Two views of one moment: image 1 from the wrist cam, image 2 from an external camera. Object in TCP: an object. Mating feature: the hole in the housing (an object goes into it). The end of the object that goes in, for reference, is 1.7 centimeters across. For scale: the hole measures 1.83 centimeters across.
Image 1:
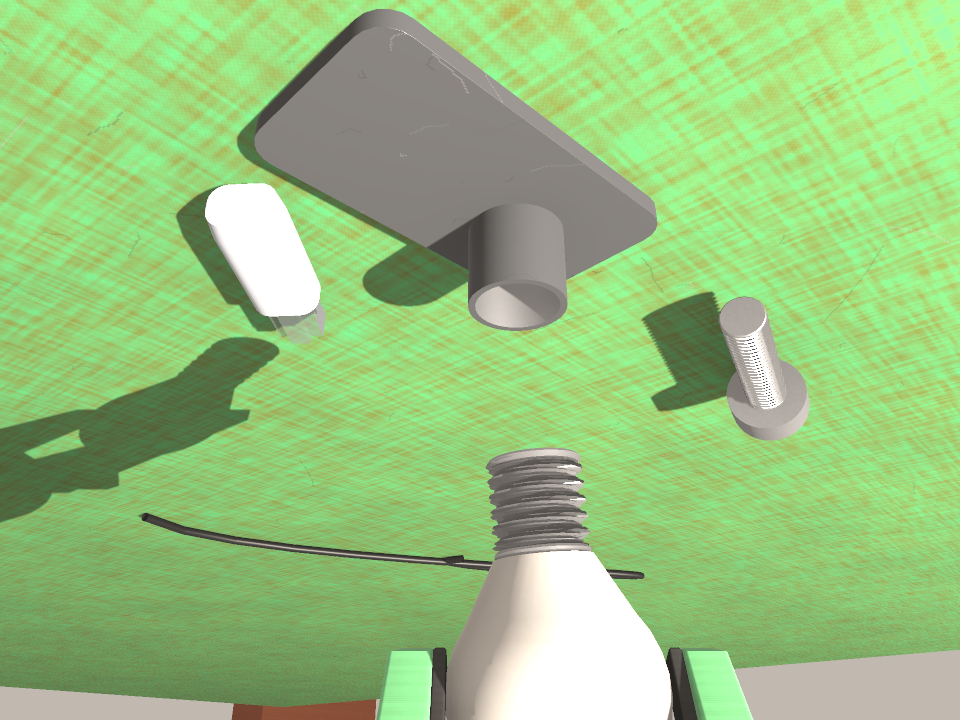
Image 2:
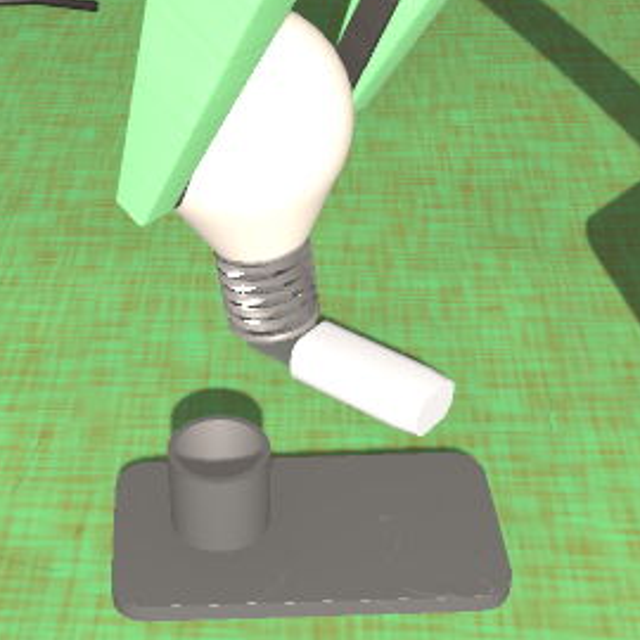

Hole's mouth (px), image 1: (517, 306)
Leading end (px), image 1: (533, 458)
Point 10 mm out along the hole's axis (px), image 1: (518, 347)
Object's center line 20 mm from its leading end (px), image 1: (545, 576)
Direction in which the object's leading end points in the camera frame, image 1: [-0.08, -0.94, 0.34]
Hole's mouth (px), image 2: (218, 448)
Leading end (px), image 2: (273, 317)
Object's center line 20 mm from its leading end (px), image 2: (257, 218)
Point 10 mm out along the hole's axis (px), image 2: (217, 410)
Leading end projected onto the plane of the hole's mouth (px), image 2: (272, 486)
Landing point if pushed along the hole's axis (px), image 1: (526, 264)
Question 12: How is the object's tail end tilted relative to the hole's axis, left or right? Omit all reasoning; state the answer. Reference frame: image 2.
Left
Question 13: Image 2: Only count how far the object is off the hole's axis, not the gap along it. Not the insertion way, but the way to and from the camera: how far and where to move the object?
11.9 mm farther from the camera
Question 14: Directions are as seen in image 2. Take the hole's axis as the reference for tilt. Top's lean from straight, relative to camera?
1.7° away from the camera.
